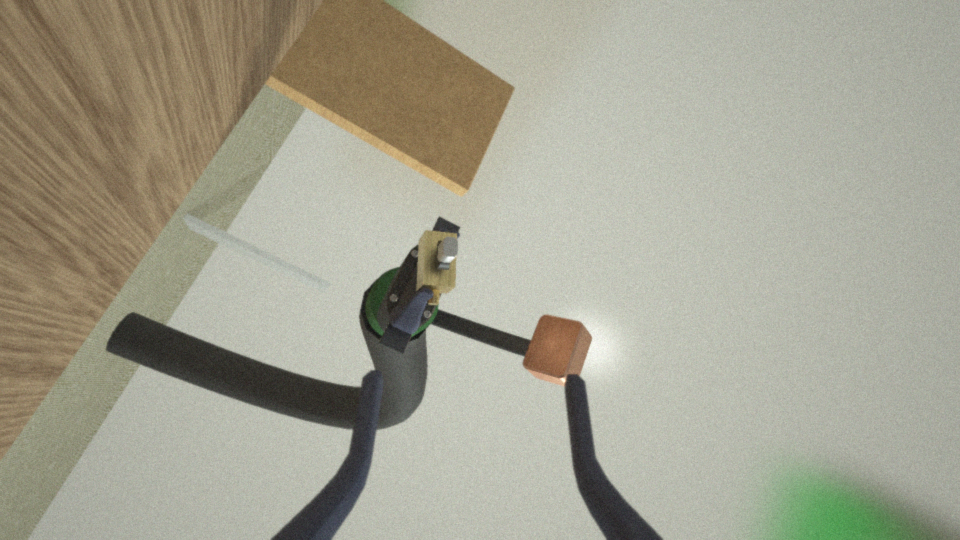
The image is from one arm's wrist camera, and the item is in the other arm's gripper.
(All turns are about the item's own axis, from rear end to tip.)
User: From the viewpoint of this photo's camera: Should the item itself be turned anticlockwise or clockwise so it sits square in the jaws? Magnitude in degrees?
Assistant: 21.7° clockwise
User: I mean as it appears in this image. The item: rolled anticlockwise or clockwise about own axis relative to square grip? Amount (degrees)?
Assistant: 21.7° anticlockwise
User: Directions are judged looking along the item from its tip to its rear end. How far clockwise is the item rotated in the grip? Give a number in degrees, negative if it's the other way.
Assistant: -21.7
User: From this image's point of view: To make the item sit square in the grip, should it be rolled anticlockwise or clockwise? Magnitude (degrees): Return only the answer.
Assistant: 21.7° clockwise
